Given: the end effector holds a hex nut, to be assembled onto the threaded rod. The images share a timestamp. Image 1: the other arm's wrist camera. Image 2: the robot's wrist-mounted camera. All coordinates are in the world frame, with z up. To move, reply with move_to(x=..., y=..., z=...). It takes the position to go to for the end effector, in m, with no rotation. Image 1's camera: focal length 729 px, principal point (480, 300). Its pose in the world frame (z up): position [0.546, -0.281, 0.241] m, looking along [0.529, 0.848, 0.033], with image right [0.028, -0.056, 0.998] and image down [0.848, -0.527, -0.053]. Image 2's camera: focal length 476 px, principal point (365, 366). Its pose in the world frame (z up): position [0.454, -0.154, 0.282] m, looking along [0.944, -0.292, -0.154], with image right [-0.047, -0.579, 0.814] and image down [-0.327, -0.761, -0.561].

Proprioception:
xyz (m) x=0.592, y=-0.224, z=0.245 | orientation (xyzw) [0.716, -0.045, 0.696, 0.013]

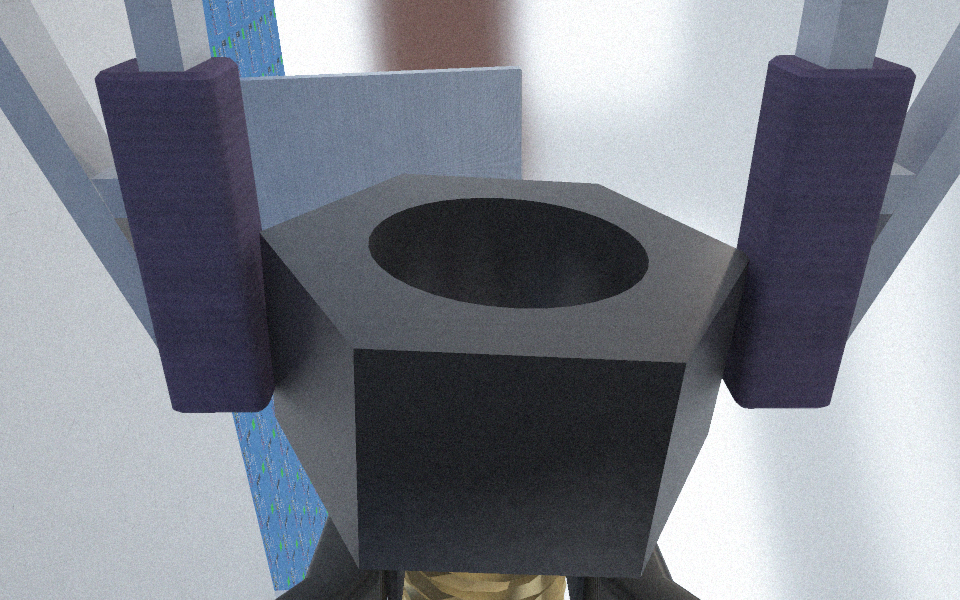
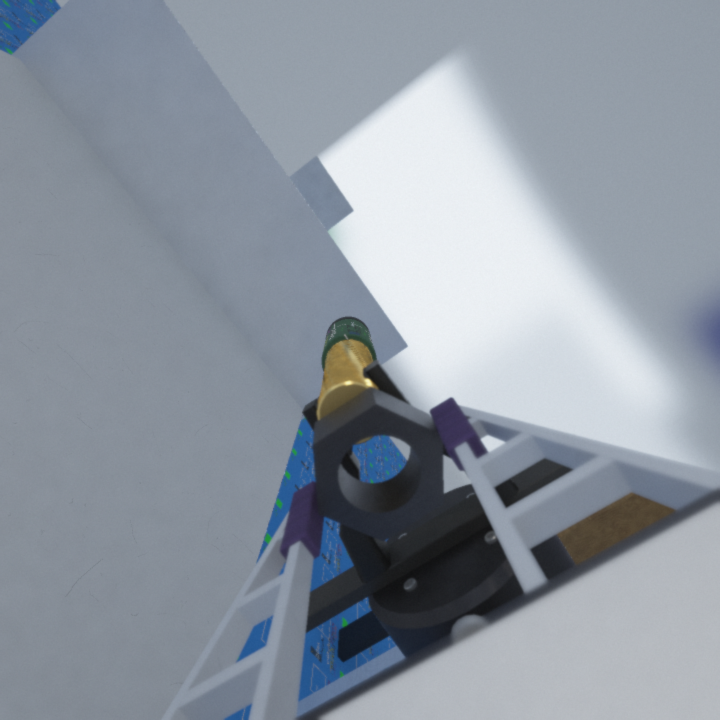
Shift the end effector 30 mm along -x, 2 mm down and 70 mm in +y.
move_to(x=0.562, y=-0.154, z=0.243)
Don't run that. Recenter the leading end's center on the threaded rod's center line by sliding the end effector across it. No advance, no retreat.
move_to(x=0.593, y=-0.210, z=0.245)
